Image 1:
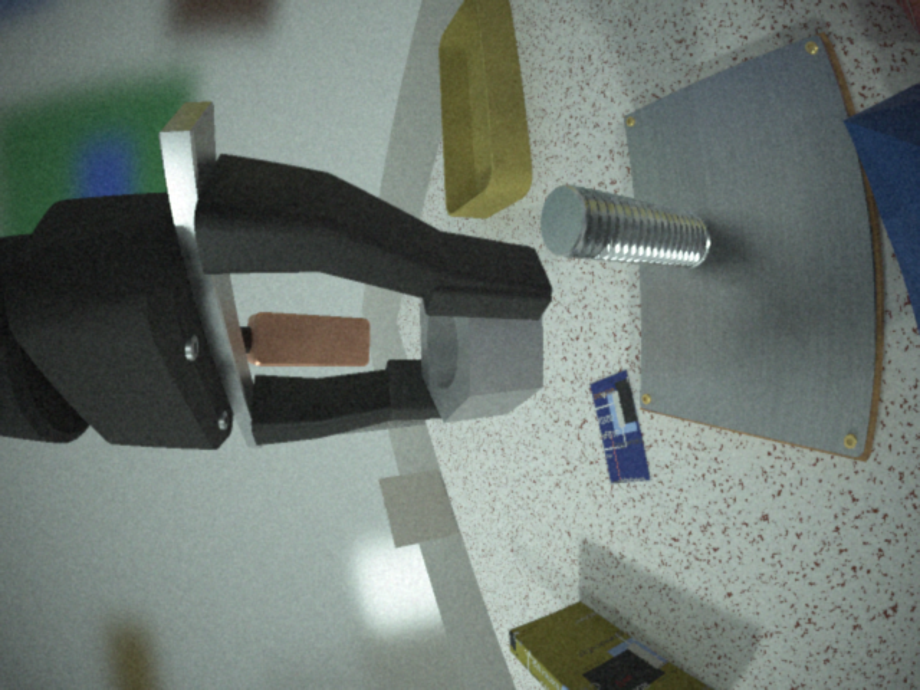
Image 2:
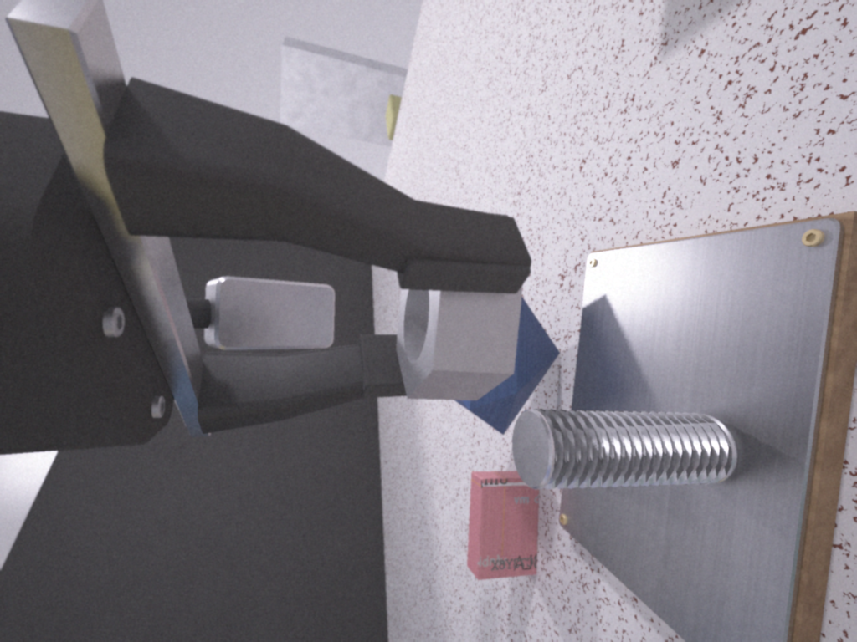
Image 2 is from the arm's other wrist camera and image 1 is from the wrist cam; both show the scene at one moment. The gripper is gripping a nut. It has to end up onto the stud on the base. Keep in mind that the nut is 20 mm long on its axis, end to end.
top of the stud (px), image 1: (559, 220)
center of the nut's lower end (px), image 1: (507, 339)
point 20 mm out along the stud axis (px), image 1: (504, 214)
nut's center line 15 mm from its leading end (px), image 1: (459, 342)
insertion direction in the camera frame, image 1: [0.92, -0.06, 0.39]
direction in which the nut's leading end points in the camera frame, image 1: [0.93, -0.05, 0.37]
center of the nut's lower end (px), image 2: (485, 322)
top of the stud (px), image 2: (529, 447)
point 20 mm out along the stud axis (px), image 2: (467, 447)
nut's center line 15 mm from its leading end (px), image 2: (434, 317)
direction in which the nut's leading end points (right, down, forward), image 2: [0.95, 0.08, 0.30]
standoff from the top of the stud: 19.4 mm
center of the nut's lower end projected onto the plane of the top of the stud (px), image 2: (546, 328)
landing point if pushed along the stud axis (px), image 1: (560, 336)

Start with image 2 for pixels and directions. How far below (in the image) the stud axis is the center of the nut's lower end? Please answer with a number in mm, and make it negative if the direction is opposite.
-35.4

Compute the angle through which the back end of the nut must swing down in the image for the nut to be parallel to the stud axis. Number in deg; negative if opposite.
0

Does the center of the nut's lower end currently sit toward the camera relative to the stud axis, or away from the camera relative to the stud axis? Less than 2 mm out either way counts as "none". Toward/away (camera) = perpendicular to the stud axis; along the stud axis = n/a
toward

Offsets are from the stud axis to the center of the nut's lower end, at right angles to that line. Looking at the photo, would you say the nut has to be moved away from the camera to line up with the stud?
Yes

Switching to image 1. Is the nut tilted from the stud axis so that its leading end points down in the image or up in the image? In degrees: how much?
0 degrees

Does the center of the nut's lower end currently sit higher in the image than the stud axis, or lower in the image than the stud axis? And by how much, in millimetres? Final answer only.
36.5 mm lower
